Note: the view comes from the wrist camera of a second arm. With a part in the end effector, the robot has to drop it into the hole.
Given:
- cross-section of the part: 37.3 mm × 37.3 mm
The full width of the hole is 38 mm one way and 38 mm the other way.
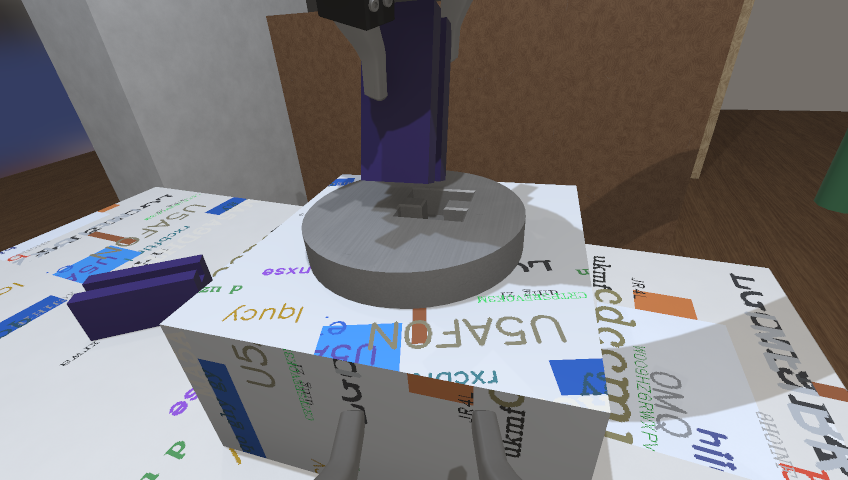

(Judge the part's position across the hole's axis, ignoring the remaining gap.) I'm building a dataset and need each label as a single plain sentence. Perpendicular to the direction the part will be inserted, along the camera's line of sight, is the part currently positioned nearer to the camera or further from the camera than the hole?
It is positioned further from the camera.
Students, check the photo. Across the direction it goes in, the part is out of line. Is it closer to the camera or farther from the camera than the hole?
Farther
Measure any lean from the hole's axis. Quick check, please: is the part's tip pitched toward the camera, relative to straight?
Yes
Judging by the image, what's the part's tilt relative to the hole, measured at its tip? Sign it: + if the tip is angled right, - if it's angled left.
-6°
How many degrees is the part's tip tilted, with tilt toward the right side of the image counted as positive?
-6°
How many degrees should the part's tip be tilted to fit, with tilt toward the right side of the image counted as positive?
6°
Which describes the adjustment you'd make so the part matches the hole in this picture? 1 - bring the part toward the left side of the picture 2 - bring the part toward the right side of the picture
2
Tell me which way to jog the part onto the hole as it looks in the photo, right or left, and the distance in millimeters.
Right, 15.7 millimeters
